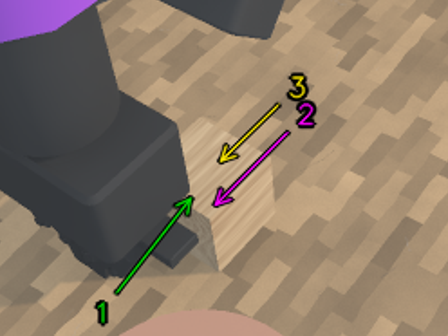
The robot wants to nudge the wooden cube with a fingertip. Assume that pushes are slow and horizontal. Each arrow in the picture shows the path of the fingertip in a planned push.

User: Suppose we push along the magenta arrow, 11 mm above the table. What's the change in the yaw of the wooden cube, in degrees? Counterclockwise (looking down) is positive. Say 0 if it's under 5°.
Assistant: 0
